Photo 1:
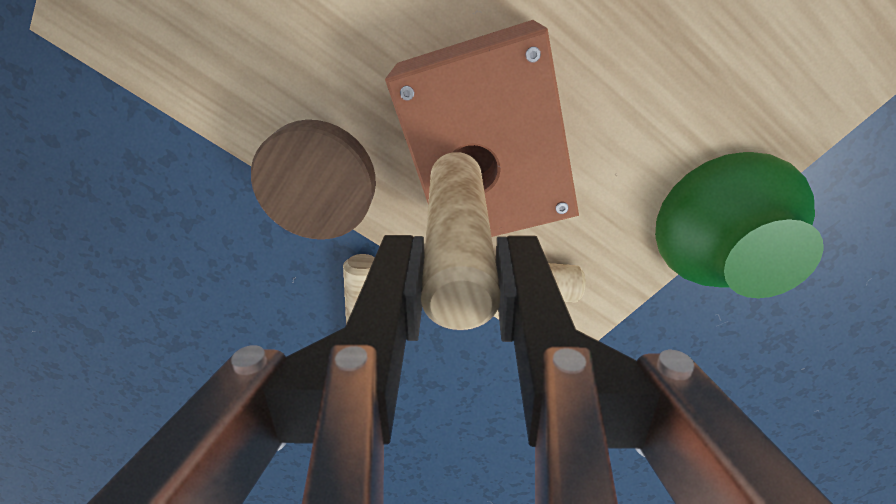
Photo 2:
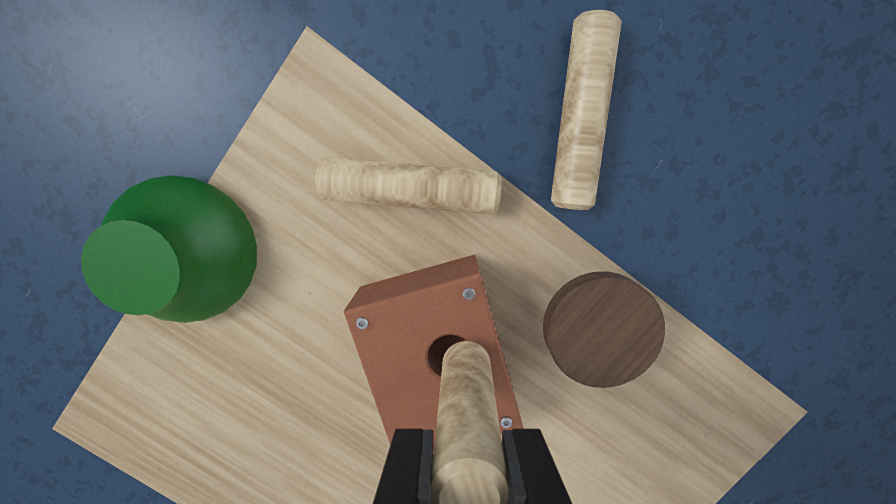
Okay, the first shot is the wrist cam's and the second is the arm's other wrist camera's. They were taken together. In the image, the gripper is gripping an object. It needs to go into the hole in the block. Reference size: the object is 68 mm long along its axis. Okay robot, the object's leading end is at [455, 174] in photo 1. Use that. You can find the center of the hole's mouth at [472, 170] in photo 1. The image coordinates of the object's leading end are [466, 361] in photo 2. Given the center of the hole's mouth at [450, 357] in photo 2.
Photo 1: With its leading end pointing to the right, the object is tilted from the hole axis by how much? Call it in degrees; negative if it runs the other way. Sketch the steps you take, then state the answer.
Leading end at [455, 174]
50 mm back along its center line: [459, 256]
If it were straight, that would be at [453, 252]
The difference has a component of 5.4 px to the right
At about 4.26 px/mm, that's 5.4 / 4.26 = 1.3 mm
Its rear end leans asin(1.3 / 50) = 1° that way, so its leading end points to the left
Final answer: -1
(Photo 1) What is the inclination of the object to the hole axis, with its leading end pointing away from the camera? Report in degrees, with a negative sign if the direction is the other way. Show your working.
Leading end at [455, 174]
50 mm back along its center line: [459, 256]
If it were straight, that would be at [453, 252]
The difference has a component of 4.5 px further from the camera
At about 3.65 px/mm, that's 4.5 / 3.65 = 1.2 mm
Its rear end leans asin(1.2 / 50) = 1° that way, so its leading end points nearer to the camera
Final answer: -1
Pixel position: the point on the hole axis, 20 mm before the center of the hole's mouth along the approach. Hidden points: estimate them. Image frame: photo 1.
[474, 194]
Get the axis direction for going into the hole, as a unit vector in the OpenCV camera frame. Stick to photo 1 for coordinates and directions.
[0.03, -0.51, 0.86]
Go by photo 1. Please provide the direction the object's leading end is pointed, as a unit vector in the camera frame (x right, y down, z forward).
[0.00, -0.53, 0.85]
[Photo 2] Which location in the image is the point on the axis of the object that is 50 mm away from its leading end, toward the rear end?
[468, 446]
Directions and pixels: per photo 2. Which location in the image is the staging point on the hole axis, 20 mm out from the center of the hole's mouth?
[450, 385]
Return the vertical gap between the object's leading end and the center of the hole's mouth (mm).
3.0 mm
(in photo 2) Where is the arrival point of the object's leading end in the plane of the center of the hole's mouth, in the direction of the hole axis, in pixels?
[466, 357]
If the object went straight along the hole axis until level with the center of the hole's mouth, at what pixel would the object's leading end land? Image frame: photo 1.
[456, 170]
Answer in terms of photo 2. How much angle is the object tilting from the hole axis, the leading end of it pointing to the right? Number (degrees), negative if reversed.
1
